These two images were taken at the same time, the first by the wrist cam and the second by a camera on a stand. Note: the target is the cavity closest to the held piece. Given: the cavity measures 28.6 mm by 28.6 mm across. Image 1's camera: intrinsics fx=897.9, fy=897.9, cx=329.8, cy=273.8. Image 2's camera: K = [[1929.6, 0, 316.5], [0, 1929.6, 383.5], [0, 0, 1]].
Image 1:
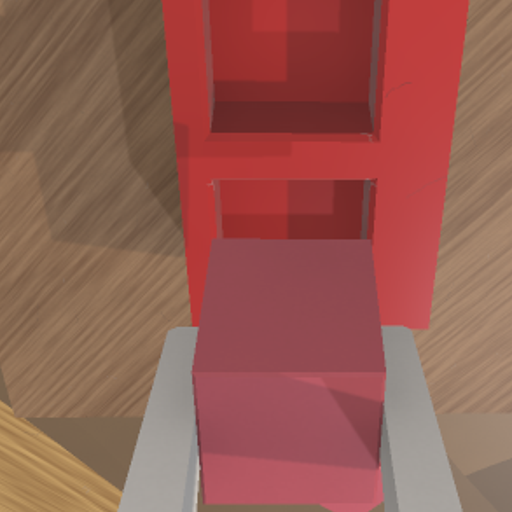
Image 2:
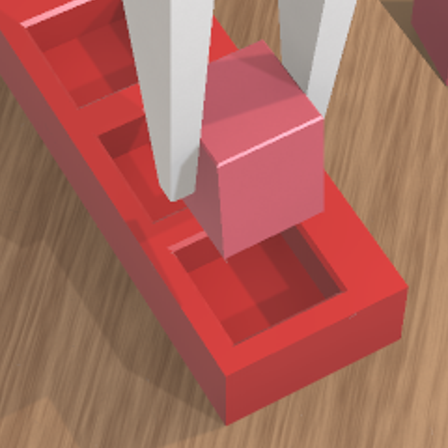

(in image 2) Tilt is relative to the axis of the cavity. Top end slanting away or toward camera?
away
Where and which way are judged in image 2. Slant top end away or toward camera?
toward
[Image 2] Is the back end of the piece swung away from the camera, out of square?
Yes
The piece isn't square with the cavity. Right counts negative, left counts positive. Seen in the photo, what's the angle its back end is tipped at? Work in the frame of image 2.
2.4°
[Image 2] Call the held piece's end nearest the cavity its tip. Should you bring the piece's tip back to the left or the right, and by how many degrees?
The left, 2.4°
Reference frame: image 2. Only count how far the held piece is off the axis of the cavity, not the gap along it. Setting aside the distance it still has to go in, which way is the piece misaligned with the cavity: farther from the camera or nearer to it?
Farther
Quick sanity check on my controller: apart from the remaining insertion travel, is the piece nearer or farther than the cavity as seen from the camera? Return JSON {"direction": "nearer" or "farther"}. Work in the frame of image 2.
{"direction": "farther"}
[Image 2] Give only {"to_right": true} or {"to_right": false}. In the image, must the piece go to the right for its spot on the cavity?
{"to_right": true}
